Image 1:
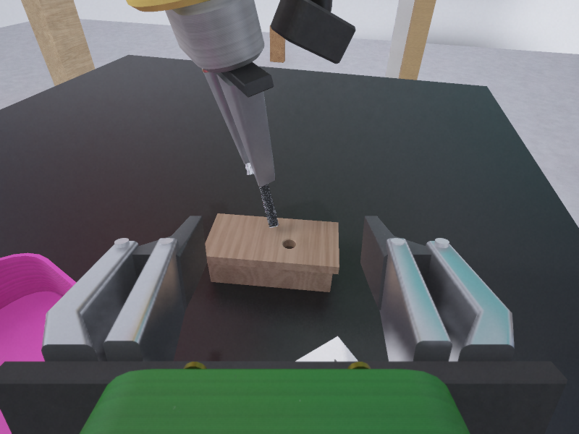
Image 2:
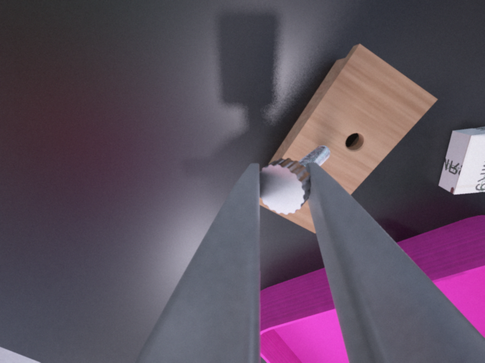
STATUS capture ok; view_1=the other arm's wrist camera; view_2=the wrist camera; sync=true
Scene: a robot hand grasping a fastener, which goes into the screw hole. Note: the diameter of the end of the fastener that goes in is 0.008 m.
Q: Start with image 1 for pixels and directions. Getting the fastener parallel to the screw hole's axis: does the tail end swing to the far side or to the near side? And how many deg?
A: Near side, 30 deg
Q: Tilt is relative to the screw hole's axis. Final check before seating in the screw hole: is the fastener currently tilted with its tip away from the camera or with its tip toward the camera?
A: It is tilted with its tip 30° toward the camera.
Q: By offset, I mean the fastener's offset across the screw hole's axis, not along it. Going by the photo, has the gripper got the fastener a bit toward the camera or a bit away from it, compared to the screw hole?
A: A bit away from the camera, 13.7 mm.
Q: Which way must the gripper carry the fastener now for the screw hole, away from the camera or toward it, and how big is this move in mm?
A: Toward the camera, 13.7 mm.
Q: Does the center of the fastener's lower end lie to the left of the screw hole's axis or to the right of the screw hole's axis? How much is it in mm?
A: Left, 10.9 mm
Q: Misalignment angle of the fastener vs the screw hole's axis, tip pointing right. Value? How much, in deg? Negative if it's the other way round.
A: 14
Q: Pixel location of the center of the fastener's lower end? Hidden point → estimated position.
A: (274, 226)
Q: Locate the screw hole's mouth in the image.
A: (289, 243)
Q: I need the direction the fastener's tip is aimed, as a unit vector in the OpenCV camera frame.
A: [0.23, 0.96, 0.15]
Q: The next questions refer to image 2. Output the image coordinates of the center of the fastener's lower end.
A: (322, 152)
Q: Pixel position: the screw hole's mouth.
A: (355, 142)
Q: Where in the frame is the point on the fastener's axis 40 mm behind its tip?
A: (288, 181)
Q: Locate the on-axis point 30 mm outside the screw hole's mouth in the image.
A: (386, 162)
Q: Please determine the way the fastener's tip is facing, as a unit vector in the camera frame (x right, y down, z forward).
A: [0.59, -0.37, 0.72]
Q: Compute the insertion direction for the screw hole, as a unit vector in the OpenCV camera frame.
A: [0.06, -0.42, 0.91]
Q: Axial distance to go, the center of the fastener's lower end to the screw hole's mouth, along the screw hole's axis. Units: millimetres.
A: 4.0 mm
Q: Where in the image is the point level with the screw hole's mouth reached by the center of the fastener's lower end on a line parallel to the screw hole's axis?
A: (320, 150)
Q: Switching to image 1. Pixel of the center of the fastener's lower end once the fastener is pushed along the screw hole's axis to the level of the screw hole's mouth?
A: (274, 230)
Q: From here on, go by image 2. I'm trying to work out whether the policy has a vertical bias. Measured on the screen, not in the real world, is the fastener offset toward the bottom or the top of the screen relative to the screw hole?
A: Bottom
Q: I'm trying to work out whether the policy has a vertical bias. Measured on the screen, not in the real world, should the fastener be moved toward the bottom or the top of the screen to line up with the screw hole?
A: Top
